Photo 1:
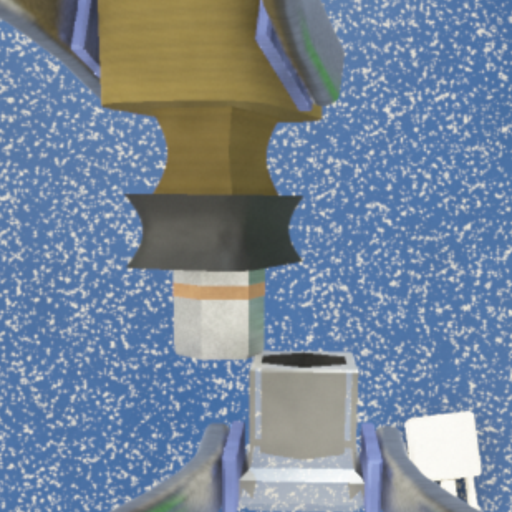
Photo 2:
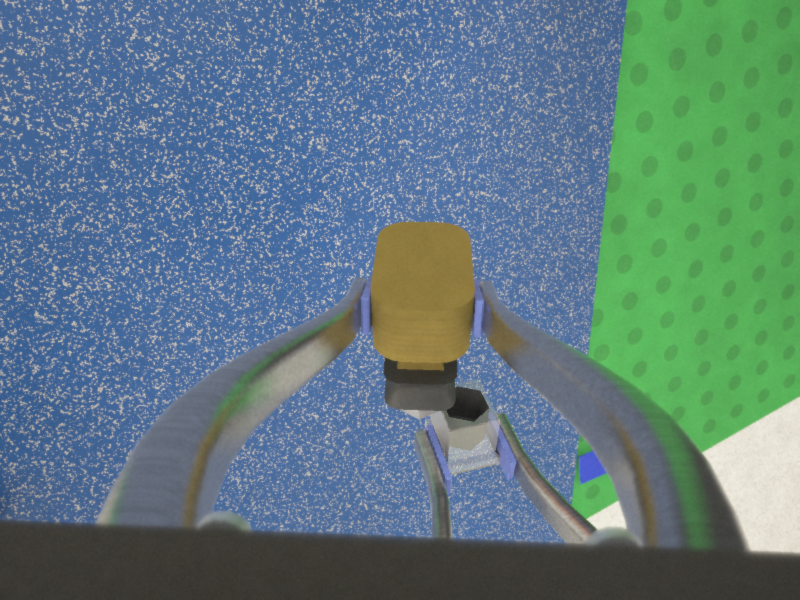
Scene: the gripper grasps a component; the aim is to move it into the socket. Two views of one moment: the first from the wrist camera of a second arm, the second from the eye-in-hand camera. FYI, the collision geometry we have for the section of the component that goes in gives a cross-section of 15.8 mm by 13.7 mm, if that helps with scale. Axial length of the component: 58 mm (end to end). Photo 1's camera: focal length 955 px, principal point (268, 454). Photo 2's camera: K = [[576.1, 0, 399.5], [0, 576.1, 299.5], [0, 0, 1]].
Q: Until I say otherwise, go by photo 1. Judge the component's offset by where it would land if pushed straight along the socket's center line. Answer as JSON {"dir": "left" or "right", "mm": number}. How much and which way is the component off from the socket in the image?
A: {"dir": "left", "mm": 14.5}
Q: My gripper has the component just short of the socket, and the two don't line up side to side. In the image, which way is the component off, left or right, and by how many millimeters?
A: Left, 14.5 mm
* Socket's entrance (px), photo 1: (303, 359)
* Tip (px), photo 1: (219, 353)
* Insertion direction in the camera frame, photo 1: [-0.01, 0.97, 0.26]
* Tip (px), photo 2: (419, 402)
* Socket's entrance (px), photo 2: (465, 403)
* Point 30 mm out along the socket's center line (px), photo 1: (307, 176)
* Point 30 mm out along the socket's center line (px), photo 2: (471, 337)
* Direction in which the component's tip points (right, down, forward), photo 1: [-0.01, 0.97, 0.26]
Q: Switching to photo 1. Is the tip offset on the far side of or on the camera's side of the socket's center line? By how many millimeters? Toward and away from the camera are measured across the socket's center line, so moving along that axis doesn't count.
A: 5.1 mm to the far side
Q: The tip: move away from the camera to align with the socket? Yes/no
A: No
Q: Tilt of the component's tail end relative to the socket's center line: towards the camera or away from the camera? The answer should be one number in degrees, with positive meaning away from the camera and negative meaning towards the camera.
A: 0
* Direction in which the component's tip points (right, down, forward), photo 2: [0.00, 0.78, 0.62]
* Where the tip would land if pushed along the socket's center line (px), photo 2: (419, 402)
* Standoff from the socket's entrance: 0.1 mm
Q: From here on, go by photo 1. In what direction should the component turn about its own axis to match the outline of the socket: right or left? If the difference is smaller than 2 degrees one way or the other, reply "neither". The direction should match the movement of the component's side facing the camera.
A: Right
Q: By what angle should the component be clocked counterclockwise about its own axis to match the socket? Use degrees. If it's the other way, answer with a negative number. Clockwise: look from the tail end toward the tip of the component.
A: 18
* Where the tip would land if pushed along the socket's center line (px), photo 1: (219, 354)
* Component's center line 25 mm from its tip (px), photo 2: (421, 348)
